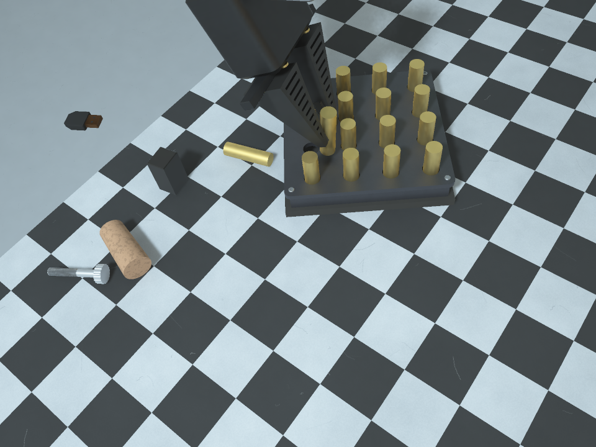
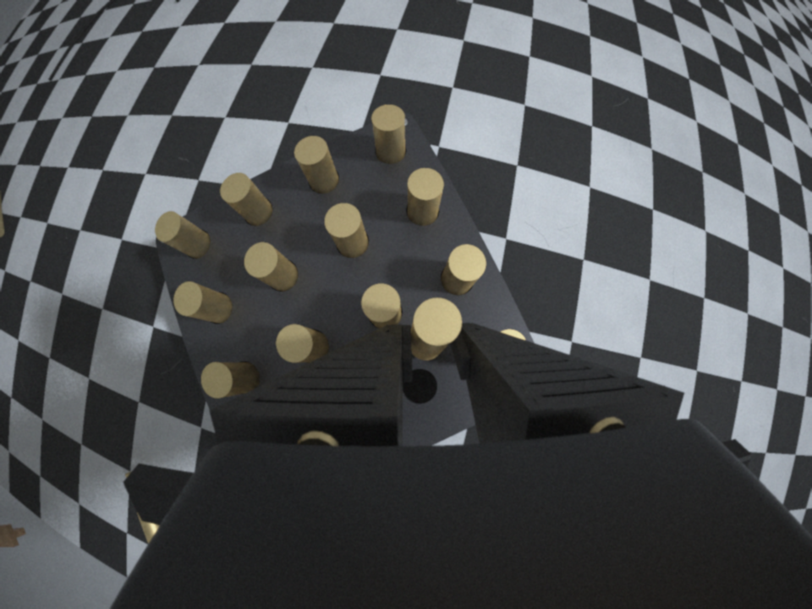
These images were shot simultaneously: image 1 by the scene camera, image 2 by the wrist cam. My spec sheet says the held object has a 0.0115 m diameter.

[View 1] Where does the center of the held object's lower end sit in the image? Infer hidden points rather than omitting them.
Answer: (327, 149)
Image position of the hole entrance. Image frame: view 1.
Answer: (311, 148)
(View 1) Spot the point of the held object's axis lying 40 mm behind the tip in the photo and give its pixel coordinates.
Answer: (328, 112)
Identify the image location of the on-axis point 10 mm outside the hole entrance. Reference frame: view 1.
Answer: (310, 139)
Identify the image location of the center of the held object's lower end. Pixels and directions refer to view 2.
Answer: (425, 343)
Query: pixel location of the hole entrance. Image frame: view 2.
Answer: (419, 386)
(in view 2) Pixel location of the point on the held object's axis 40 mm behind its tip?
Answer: (437, 321)
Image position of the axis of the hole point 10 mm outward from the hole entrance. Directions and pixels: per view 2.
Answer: (420, 388)
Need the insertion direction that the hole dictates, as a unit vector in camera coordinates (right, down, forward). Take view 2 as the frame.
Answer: [0.01, 0.14, 0.99]
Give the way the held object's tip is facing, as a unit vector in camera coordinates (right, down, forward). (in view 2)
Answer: [-0.01, 0.22, 0.98]
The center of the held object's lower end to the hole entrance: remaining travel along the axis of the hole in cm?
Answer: 0.62 cm
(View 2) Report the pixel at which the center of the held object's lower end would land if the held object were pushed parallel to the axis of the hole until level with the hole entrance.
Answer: (424, 344)
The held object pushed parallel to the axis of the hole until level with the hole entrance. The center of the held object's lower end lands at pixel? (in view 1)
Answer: (328, 155)
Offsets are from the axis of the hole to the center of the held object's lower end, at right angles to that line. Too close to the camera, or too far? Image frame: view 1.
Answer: Too close.
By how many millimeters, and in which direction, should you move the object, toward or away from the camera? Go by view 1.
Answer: 8.4 mm away from the camera
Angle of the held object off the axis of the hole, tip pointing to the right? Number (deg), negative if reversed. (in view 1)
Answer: -3.8
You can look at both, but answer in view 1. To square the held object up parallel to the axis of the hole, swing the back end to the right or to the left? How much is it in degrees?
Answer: left, 3.8°
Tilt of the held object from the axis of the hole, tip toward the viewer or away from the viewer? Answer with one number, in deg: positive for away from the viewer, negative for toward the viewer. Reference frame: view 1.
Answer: 3.3
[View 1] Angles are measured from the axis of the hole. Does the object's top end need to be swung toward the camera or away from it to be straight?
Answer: The top end needs to be swung away from the camera.
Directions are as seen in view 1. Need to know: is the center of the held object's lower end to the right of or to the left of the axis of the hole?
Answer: right
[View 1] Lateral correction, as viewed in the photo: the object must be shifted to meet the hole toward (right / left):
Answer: Left
